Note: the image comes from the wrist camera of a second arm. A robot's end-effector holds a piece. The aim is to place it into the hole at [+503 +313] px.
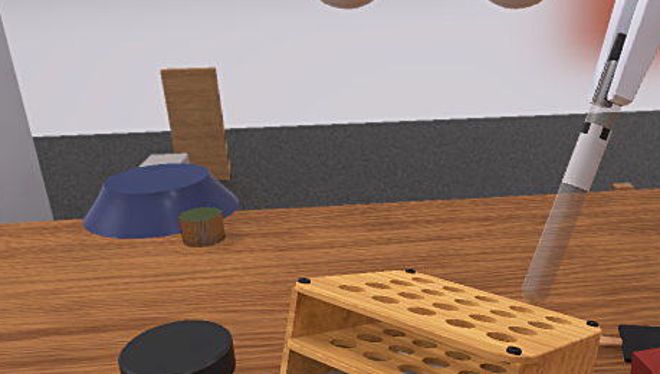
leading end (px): (530, 303)
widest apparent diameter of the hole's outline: 28 px
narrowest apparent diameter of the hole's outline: 6 px
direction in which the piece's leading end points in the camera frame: [-0.34, 0.93, 0.11]
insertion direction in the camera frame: [-0.17, 0.98, 0.13]
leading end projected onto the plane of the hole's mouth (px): (526, 326)
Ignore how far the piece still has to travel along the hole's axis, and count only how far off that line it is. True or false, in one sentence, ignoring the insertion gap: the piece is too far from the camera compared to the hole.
False, it is not too far from the camera.
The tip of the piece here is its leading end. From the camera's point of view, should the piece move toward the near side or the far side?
Toward the far side.
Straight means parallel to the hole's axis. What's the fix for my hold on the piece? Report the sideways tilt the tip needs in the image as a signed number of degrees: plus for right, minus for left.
10°
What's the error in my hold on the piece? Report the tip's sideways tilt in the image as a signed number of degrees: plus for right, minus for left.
-10°
